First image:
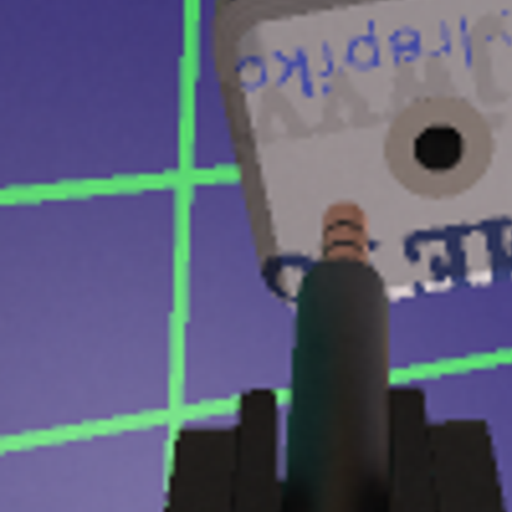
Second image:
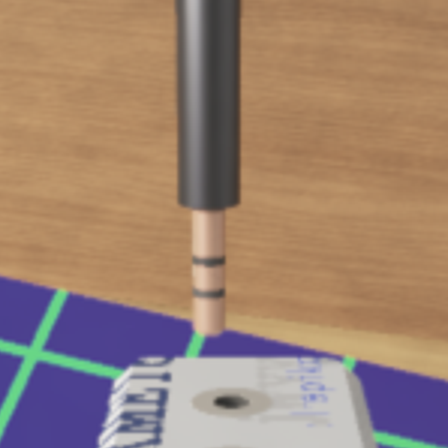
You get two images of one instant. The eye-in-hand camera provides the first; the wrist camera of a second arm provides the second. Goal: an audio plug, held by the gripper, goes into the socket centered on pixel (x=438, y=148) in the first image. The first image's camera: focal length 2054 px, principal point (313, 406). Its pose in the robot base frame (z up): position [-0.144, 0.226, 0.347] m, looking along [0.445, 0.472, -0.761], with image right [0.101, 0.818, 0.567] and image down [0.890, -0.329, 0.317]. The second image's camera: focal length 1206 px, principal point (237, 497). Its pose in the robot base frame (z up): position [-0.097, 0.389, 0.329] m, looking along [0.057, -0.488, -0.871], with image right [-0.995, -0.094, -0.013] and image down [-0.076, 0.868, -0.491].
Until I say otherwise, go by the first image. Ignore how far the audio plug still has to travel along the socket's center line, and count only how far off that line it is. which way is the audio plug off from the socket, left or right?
left
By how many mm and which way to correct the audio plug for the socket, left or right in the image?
8 mm right
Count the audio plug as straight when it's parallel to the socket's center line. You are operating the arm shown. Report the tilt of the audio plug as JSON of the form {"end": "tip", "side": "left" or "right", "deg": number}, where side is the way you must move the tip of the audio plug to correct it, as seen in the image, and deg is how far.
{"end": "tip", "side": "left", "deg": 2}
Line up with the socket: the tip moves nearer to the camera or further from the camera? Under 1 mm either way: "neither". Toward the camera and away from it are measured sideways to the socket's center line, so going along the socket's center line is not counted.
Nearer
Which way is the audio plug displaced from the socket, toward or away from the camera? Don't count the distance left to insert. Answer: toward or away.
away
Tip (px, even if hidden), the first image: (345, 219)
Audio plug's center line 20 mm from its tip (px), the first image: (341, 336)
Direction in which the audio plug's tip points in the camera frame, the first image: [0.03, -0.49, 0.87]
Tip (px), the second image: (209, 332)
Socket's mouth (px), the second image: (231, 402)
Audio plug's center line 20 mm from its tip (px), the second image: (208, 145)
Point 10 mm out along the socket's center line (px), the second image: (231, 310)
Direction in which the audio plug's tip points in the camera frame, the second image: [-0.01, 0.91, 0.41]
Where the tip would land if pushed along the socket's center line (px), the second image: (210, 376)
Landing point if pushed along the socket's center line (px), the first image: (344, 193)
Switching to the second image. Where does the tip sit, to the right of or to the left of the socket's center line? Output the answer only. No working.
Left
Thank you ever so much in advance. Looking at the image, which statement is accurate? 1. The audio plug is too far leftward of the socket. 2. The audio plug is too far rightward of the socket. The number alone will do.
1
